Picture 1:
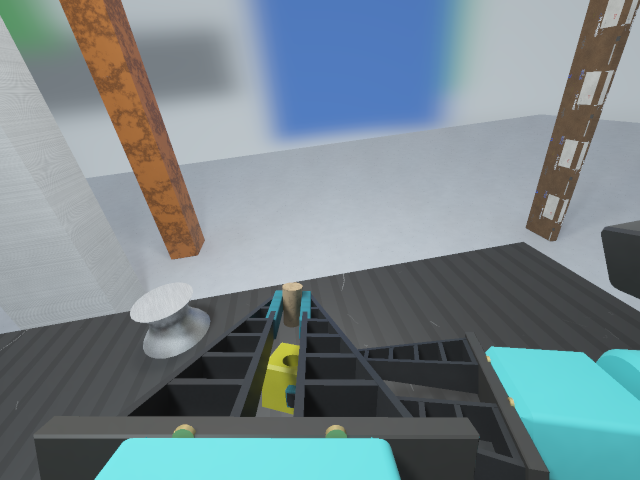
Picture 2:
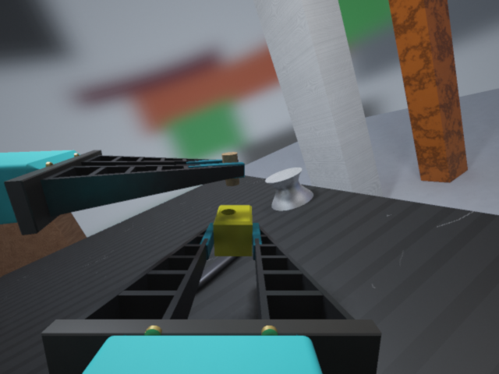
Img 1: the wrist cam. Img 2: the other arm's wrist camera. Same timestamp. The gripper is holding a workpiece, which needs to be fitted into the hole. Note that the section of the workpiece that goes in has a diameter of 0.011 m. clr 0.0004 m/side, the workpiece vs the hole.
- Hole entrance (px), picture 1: (292, 360)
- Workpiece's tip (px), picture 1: (292, 322)
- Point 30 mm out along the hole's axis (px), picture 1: (292, 313)
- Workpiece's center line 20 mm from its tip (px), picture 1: (292, 292)
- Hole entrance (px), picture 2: (228, 211)
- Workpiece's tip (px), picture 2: (232, 184)
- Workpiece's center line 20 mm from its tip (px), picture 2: (230, 158)
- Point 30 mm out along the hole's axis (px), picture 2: (227, 175)
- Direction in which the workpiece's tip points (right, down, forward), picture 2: [0.08, 0.95, 0.31]
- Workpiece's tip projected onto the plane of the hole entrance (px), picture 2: (233, 211)
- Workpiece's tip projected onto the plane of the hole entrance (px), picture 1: (292, 356)
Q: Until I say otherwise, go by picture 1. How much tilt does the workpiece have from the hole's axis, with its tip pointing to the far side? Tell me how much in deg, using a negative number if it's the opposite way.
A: 4.8
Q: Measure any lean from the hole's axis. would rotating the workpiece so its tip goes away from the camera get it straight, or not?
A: no
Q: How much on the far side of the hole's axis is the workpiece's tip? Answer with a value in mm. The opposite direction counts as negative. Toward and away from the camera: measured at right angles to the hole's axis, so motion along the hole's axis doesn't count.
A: 3.9
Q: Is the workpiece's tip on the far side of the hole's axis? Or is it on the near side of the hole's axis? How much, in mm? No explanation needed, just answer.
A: Far side, 3.9 mm
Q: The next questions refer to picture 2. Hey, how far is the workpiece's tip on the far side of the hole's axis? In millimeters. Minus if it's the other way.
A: 1.2
